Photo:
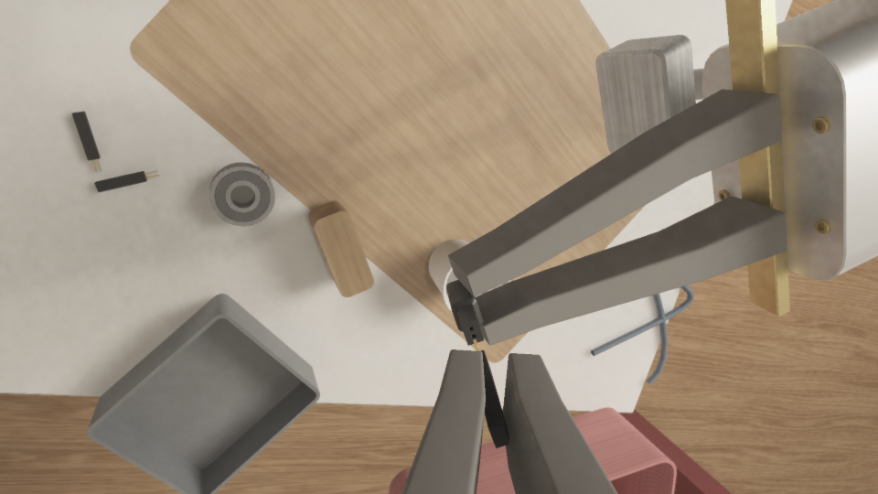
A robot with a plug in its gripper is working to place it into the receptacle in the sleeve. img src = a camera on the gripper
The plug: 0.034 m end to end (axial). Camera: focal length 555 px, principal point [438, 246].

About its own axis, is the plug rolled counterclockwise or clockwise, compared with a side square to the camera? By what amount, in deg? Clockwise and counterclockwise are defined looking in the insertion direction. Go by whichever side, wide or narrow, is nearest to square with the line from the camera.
Counterclockwise, 5 degrees
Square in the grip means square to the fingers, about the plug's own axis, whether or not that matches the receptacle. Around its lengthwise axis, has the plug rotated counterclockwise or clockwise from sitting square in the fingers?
Counterclockwise
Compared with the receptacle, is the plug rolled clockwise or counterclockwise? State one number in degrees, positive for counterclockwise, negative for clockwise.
1
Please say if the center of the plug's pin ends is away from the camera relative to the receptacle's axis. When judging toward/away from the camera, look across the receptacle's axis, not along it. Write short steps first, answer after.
Leading end at [476, 344], receptacle at [472, 332]
Gap along the axis ≈ 7.4 mm
Pushed straight in, it lands at [471, 329]
Its miss has a component of 3.2 px toward the camera
Scale that way ≈ 3.05 px/mm
Offset = 3.2 / 3.05 = 1.0 mm
Answer: No
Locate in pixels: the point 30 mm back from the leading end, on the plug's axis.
[496, 422]
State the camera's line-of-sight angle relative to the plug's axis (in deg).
35 degrees
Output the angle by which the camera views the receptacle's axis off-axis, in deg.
33 degrees
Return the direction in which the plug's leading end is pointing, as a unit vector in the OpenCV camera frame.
[-0.09, -0.40, 0.91]
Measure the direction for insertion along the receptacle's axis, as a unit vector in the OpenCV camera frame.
[-0.10, -0.40, 0.91]
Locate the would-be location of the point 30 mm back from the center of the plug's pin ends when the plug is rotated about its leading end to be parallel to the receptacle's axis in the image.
[499, 421]
